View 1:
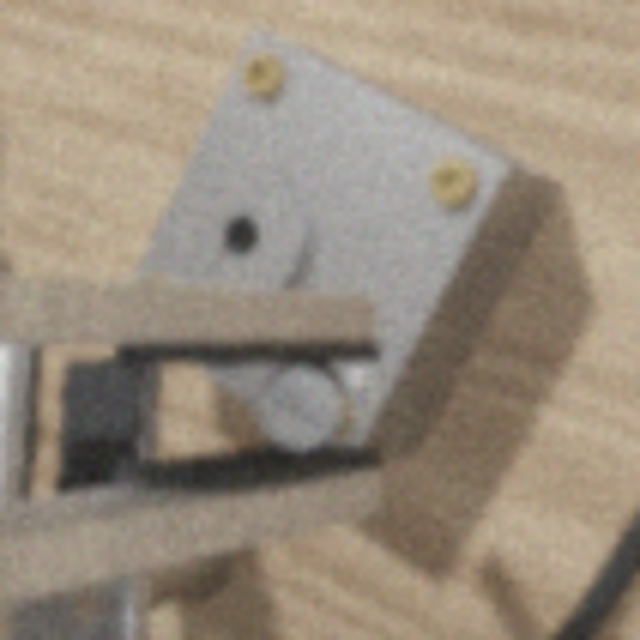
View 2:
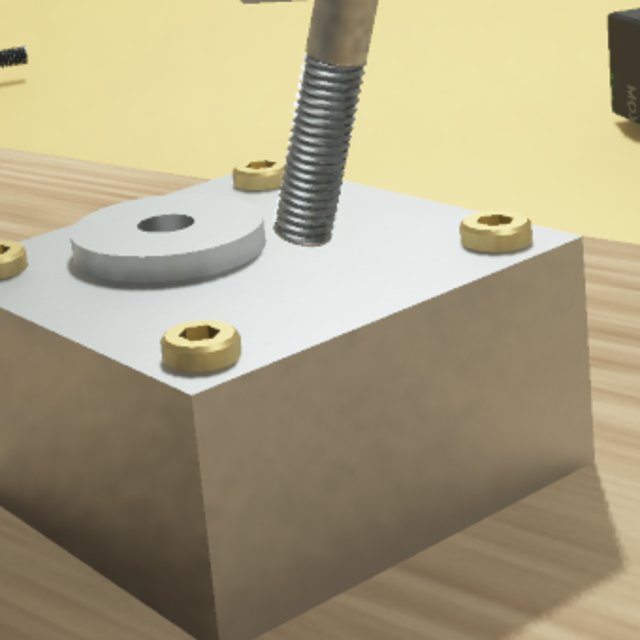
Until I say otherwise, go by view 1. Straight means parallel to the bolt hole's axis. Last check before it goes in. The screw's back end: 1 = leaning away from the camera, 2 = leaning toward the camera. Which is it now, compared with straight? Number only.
2
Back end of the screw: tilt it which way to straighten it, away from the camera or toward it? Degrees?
Away from the camera, 16.2°
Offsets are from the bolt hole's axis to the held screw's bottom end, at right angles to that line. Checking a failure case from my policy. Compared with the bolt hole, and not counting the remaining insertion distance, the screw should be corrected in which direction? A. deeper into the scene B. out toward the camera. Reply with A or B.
A
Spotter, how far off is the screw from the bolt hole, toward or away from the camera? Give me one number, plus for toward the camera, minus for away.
+22.3 mm
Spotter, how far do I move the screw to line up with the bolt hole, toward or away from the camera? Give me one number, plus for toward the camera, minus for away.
-22.3 mm
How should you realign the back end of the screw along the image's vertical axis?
Tilt it up
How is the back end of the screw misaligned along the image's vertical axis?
Tilted down
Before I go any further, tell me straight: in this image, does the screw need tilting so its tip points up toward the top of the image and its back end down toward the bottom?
No
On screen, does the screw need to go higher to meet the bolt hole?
Yes
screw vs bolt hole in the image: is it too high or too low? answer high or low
low
